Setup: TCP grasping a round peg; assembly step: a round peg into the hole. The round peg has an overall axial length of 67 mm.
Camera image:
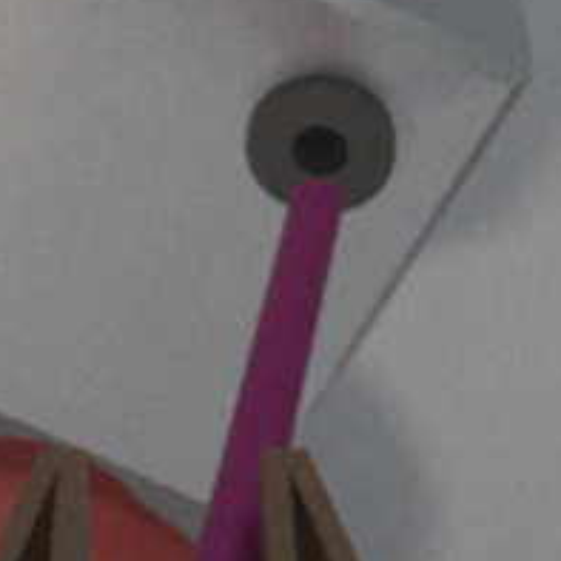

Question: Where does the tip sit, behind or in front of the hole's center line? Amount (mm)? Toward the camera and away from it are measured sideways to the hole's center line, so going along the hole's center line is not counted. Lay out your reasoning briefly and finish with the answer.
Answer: Tip at (317, 200), hole at (320, 151)
Gap along the axis ≈ 8.0 mm
Pushed straight in, it lands at (320, 143)
Its miss has a component of 8.2 px toward the viewer
Scale that way ≈ 10.66 px/mm
Offset = 8.2 / 10.66 = 0.8 mm
=> In front, 0.8 mm

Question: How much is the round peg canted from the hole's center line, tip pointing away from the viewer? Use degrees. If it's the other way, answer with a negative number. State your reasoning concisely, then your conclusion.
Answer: Tip at (317, 200)
30 mm back along its center line: (242, 508)
If it were straight, that would be at (301, 487)
The difference has a component of 30.7 px away from the viewer
At about 12.93 px/mm, that's 30.7 / 12.93 = 2.4 mm
Its rear end leans asin(2.4 / 30) = 5° that way, so its tip points toward the viewer
=> -5

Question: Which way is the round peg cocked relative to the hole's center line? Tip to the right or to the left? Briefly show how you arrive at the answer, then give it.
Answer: Tip at (317, 200)
30 mm back along its center line: (242, 508)
If it were straight, that would be at (301, 487)
The difference has a component of 58.5 px to the left
At about 16.67 px/mm, that's 58.5 / 16.67 = 3.5 mm
Its rear end leans asin(3.5 / 30) = 7° that way, so its tip points to the right
=> Right
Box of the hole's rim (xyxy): [290, 125, 349, 176]
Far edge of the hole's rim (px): (318, 176)
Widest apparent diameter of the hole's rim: 59 px
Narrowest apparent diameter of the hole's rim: 50 px
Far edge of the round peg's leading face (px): (316, 221)
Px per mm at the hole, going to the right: 12.5
